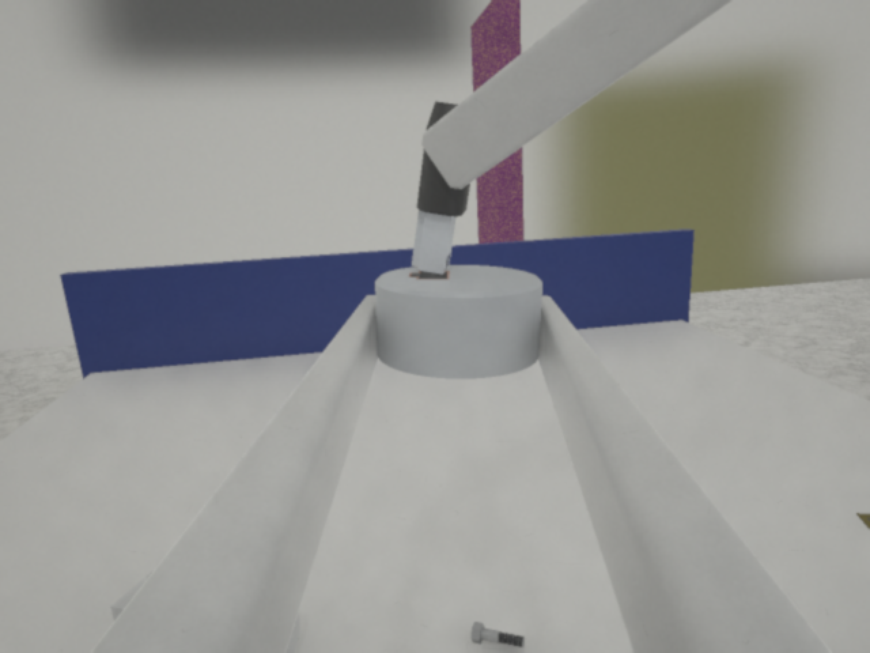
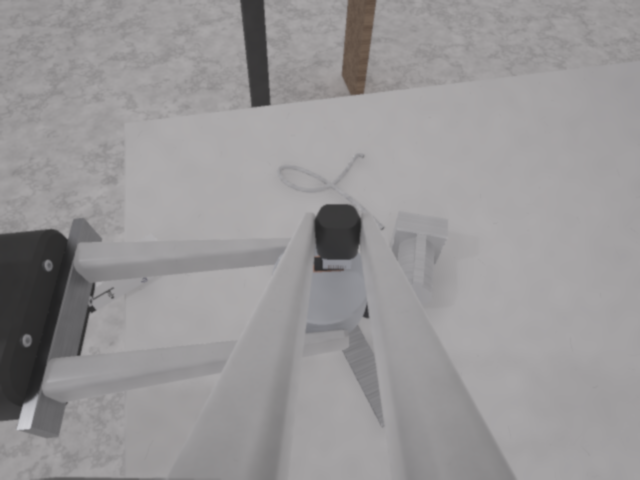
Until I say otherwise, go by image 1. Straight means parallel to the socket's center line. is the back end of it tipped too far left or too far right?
right
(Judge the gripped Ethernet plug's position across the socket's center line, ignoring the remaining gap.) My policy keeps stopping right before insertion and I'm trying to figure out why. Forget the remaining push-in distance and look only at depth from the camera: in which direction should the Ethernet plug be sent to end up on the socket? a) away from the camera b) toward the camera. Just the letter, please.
b
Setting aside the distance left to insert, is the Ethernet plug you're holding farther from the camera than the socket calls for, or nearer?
Farther
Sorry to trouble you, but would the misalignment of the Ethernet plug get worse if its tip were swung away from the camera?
Yes
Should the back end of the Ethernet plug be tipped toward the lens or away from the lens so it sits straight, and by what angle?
Away from the lens, 4°
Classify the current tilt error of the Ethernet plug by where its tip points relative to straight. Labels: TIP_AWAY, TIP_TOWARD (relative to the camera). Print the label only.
TIP_AWAY
